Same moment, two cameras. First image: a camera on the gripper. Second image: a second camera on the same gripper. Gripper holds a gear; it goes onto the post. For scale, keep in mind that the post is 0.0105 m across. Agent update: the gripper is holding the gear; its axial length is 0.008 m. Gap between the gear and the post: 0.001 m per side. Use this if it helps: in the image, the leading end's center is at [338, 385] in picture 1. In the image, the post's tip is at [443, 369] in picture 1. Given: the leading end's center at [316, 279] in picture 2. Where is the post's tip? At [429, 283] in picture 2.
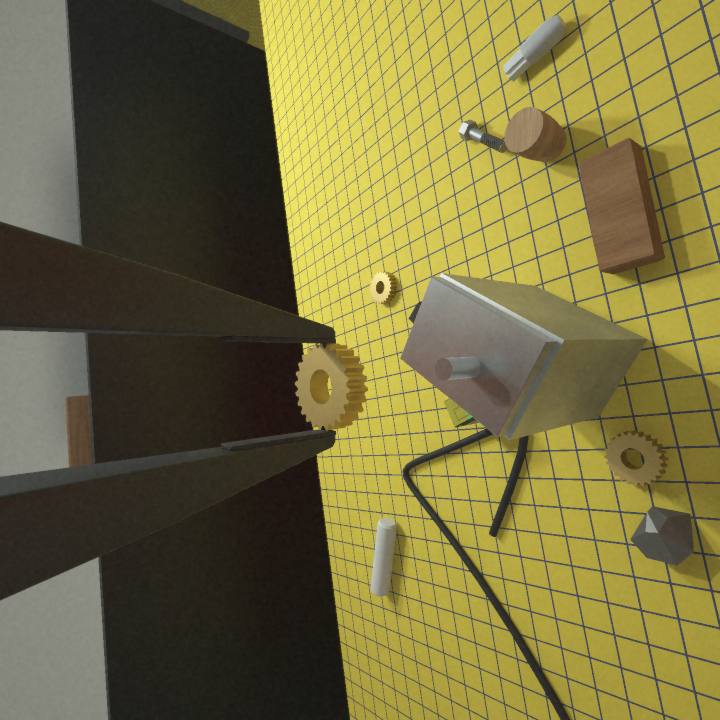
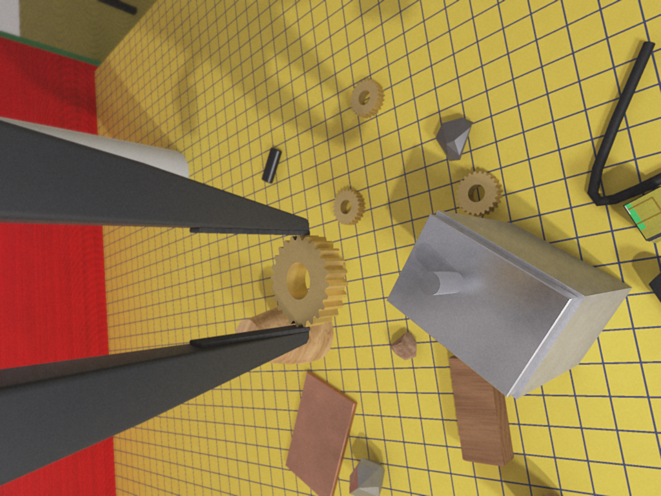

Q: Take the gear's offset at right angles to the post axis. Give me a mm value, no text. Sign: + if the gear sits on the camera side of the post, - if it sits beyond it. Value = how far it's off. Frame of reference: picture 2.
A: -6
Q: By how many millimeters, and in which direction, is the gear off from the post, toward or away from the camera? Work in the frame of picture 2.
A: 6 mm away from the camera
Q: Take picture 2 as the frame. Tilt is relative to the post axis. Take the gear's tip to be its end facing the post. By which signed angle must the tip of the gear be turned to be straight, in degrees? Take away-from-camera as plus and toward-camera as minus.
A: +4.6°
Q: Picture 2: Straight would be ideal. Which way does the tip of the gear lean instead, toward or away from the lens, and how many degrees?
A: Toward the lens, 4.6°
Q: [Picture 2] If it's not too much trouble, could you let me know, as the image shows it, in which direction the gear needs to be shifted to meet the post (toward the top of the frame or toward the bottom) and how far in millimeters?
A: Toward the bottom of the frame, 3 mm
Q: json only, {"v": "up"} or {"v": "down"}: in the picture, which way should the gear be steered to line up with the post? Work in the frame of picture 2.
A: {"v": "down"}
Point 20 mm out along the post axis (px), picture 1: [413, 371]
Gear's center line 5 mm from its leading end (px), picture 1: [327, 386]
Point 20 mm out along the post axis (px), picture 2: [404, 284]
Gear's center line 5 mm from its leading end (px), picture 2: [305, 280]
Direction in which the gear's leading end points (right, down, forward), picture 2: [0.73, 0.00, 0.68]
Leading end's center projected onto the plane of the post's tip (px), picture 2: [418, 276]
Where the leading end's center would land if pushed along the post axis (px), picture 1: [453, 375]
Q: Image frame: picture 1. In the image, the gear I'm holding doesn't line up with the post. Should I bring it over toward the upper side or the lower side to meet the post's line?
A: upper
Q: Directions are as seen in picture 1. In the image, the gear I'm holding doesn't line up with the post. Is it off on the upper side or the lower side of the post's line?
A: lower
